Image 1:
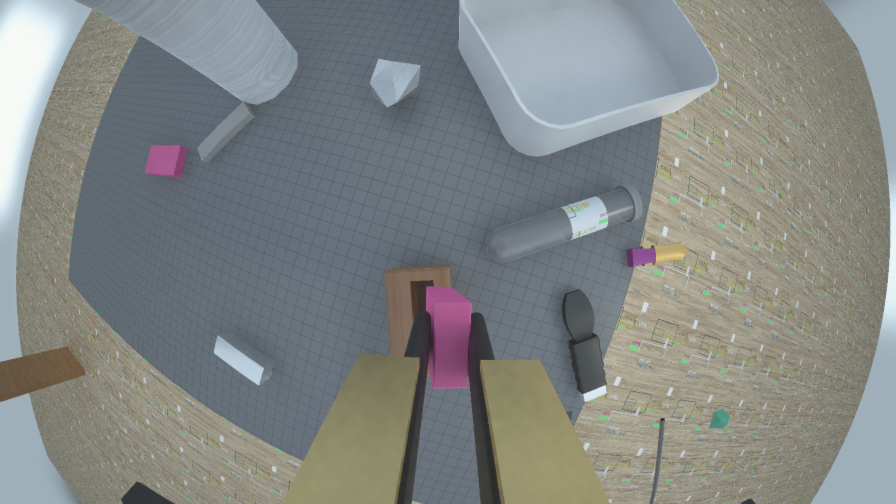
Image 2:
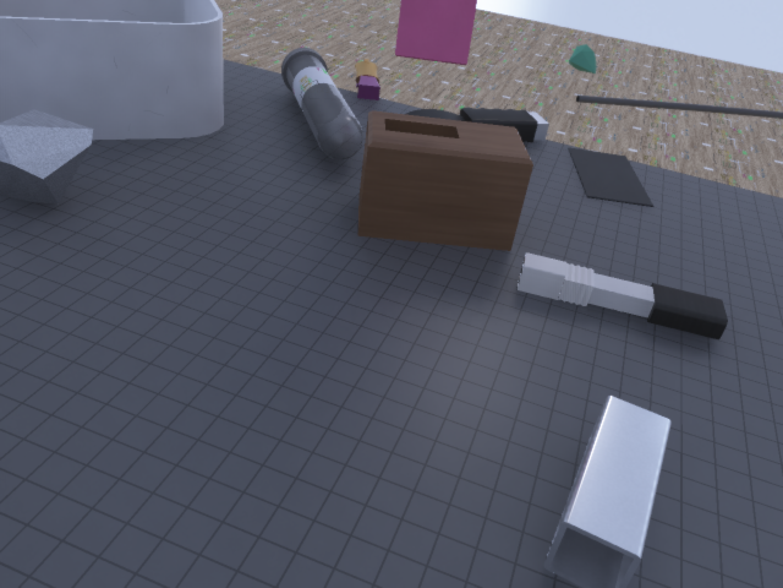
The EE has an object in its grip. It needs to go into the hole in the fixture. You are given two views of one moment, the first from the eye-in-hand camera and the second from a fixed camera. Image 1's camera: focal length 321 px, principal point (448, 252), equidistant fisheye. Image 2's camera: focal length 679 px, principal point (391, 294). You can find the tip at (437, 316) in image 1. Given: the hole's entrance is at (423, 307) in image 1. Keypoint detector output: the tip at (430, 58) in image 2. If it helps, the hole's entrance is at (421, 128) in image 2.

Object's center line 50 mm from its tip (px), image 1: (448, 340)
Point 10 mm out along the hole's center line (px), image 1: (421, 310)
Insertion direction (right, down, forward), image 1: [0.02, 0.00, 1.00]
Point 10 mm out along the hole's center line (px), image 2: (425, 107)
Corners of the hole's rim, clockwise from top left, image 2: (384, 118), (456, 126), (459, 138), (385, 130)
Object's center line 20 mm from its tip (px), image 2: (437, 10)
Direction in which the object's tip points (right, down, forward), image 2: [-0.12, 0.89, 0.45]
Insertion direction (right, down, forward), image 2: [-0.13, 0.82, 0.56]
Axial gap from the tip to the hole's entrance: 28 mm
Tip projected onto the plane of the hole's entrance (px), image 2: (421, 120)
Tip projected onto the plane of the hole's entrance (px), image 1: (439, 307)

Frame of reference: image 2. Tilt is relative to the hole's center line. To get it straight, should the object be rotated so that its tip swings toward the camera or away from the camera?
Away from the camera

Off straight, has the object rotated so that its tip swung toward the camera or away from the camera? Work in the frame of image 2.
Toward the camera

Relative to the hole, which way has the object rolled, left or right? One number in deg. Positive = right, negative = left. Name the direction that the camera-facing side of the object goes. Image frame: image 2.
-5

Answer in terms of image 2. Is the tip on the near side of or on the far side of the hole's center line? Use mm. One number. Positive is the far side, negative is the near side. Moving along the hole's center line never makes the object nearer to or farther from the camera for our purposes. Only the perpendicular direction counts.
10

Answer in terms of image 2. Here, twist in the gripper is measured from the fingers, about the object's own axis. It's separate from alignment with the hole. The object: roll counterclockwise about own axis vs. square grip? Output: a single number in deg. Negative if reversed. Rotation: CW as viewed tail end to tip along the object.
1

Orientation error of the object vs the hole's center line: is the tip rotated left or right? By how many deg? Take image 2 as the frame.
Right, 1°
